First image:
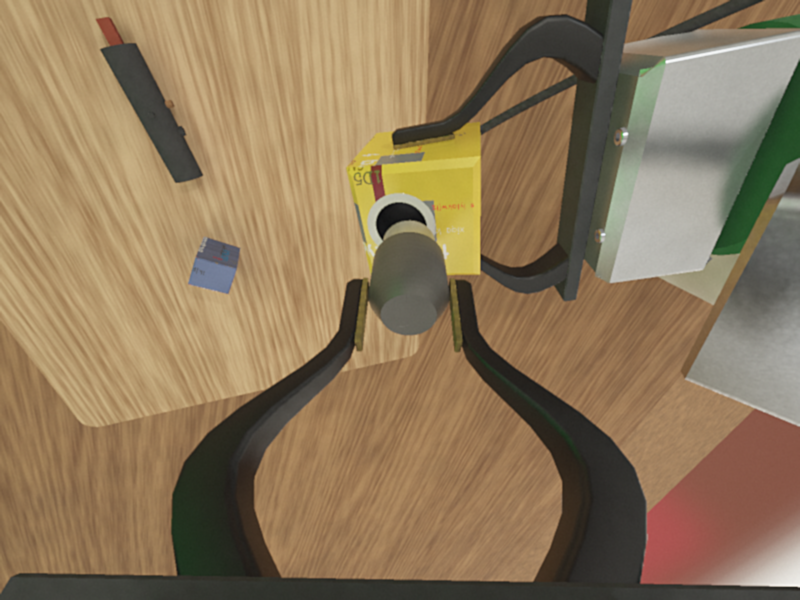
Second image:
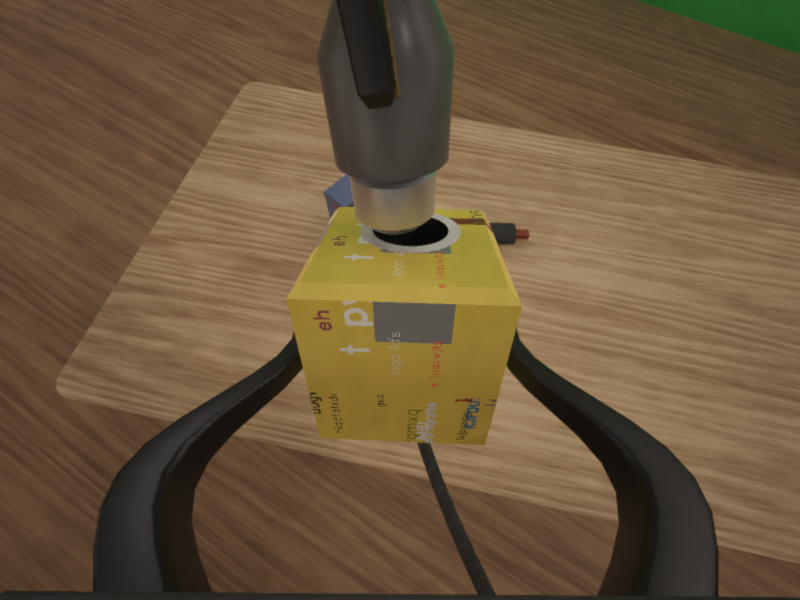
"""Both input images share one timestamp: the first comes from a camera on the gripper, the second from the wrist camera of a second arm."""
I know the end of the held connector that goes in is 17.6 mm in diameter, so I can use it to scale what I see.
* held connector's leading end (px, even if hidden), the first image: (409,240)
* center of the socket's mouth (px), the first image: (401,227)
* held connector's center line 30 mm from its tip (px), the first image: (408,296)
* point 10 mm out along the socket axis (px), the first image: (395,241)
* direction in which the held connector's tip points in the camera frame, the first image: [0.01, -0.66, 0.75]
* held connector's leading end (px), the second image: (395,219)
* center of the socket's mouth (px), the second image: (410,229)
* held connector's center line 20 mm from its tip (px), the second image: (389,122)
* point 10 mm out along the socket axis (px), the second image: (411,186)
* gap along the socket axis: 3.6 mm
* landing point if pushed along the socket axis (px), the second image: (395,234)
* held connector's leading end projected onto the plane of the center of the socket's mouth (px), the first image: (410,235)

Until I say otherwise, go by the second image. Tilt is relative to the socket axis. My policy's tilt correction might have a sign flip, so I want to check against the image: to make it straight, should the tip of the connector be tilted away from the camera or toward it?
The tip should be tilted toward the camera.

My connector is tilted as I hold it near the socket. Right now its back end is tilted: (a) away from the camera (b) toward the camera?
b

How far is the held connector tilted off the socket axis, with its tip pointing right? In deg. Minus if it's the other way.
2

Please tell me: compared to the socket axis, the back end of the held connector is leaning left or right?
left

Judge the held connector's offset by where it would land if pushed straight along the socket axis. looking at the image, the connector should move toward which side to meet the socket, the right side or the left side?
the right side

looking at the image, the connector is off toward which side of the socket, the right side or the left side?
the left side

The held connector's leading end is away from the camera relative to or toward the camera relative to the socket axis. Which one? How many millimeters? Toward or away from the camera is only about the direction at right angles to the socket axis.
toward, 2.8 mm

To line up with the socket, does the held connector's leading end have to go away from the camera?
yes

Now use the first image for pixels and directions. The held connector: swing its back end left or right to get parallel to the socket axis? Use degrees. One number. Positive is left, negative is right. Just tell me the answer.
8
